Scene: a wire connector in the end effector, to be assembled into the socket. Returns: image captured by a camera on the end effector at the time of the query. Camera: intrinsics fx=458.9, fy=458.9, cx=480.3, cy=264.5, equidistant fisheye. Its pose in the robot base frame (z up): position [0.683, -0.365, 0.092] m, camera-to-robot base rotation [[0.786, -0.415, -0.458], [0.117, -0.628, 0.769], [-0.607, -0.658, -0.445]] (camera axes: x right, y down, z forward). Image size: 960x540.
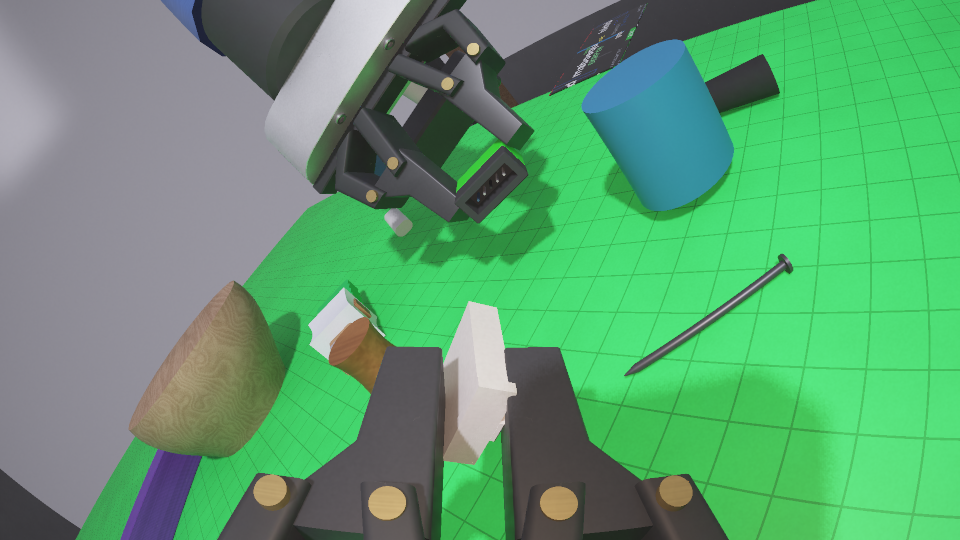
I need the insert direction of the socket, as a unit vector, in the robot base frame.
[-0.21, 0.97, -0.08]
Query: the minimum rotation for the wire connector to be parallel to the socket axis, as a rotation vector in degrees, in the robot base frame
[-6, -1, -1]
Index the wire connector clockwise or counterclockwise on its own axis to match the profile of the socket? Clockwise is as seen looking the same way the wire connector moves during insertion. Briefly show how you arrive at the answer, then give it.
Across its leading end, its midline runs from [453, 336] to [480, 342]
Matched to the socket, that would run from [456, 332] to [477, 345]
So it's rolled about 24° counterclockwise
=> Clockwise
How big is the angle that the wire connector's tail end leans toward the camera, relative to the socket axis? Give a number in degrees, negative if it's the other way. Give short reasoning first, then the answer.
Leading end at [467, 339]
20 mm back along its center line: [475, 418]
If it were straight, that would be at [465, 413]
The difference has a component of 5.5 px away from the camera
At about 4.19 px/mm, that's 5.5 / 4.19 = 1.3 mm
Its tail end leans asin(1.3 / 20) = 4° that way, so its leading end points toward the camera
=> -4
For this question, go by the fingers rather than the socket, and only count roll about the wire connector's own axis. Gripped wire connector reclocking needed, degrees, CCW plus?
+19°
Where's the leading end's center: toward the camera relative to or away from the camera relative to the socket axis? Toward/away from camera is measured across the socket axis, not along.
Away
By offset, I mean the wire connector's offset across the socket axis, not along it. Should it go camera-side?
Yes.
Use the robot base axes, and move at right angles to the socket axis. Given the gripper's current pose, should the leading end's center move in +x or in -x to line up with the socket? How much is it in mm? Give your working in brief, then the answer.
Move right ≈ 6.3 mm, along [0.79, 0.12, -0.60]
Move away from the camera ≈ -7.6 mm, along [-0.57, -0.19, -0.80]
x: 6.3 × 0.79 + -7.6 × -0.57 = 9.3 mm
=> +x, 9.3 mm
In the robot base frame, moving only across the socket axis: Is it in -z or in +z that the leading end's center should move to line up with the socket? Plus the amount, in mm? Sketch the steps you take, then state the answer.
Move right ≈ 6.3 mm, along [0.79, 0.12, -0.60]
Move away from the camera ≈ -7.6 mm, along [-0.57, -0.19, -0.80]
z: 6.3 × -0.6 + -7.6 × -0.8 = 2.3 mm
=> +z, 2.3 mm
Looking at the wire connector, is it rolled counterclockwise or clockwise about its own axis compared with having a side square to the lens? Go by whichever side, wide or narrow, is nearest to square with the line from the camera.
Clockwise
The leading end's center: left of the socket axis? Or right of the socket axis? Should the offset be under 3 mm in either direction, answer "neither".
Left
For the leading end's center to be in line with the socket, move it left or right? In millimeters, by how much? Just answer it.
Right, 6.3 mm
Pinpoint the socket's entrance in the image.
[491, 189]
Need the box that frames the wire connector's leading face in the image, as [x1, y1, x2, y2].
[440, 300, 496, 373]
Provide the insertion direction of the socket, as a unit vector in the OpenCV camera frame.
[0.00, -0.47, 0.88]
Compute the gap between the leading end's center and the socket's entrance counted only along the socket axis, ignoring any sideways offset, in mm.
68.0 mm
